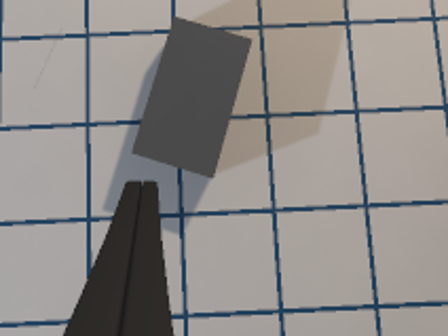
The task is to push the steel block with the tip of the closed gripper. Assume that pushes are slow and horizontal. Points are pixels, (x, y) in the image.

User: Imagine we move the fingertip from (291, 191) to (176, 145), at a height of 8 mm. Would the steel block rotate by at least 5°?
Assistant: Yes
